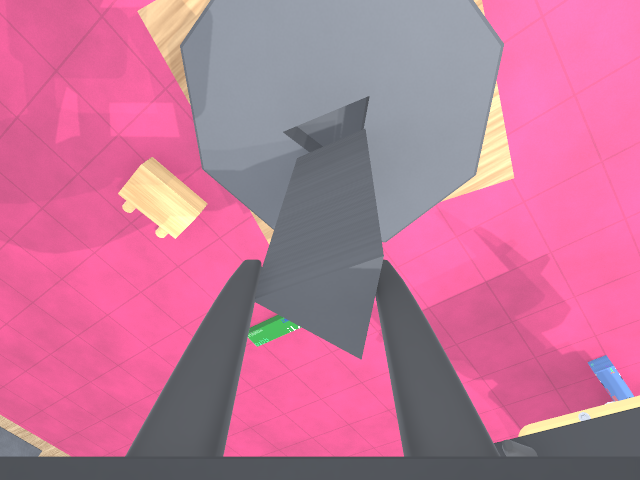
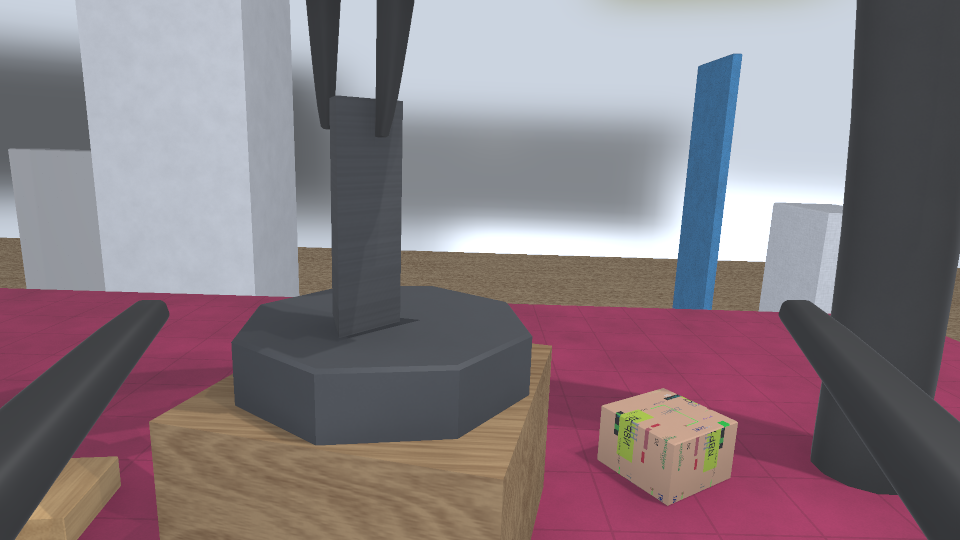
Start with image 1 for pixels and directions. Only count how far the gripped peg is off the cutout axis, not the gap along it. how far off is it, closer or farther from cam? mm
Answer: farther, 8 mm

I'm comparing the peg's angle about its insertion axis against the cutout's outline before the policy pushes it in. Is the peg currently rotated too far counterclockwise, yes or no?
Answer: Yes.

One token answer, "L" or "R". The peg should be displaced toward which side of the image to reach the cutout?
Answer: L
